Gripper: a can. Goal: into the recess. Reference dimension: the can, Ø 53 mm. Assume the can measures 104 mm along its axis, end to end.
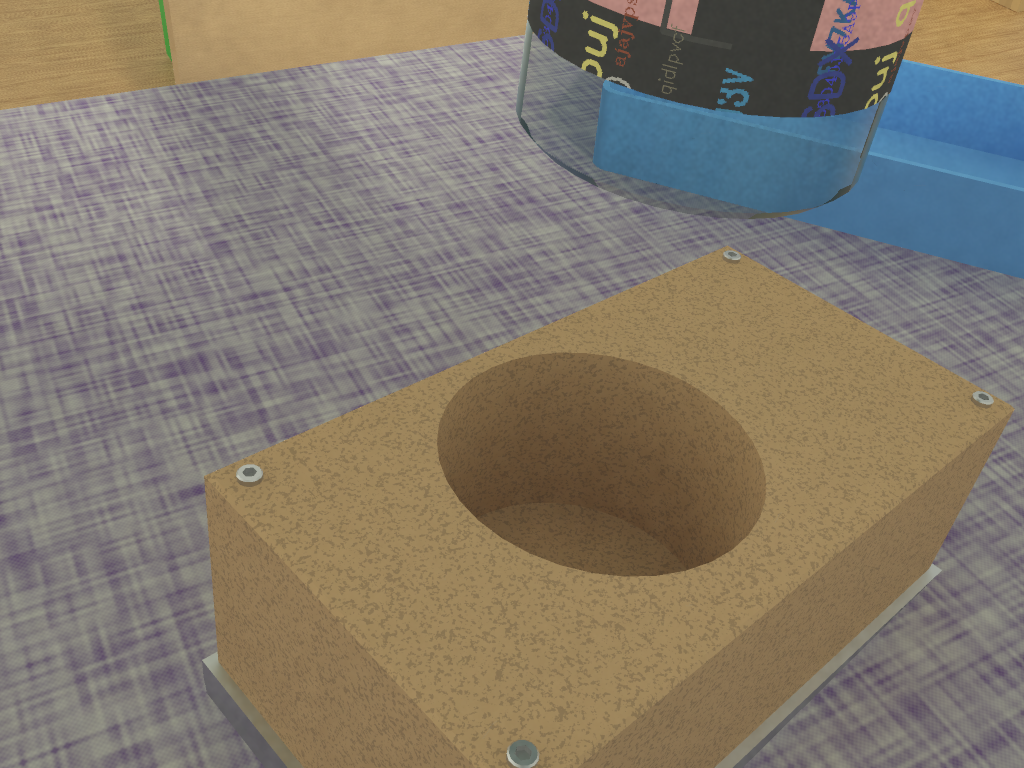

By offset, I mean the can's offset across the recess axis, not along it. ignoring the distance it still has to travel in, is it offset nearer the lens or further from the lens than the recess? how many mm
further from the lens, 3.6 mm

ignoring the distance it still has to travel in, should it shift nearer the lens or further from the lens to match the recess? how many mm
nearer the lens, 3.6 mm

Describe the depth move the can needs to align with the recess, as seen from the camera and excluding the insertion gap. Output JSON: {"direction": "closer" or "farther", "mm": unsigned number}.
{"direction": "closer", "mm": 3.6}

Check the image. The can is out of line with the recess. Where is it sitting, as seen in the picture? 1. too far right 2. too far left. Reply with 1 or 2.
1

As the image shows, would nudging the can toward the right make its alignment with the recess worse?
Yes

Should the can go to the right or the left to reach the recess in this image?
The left
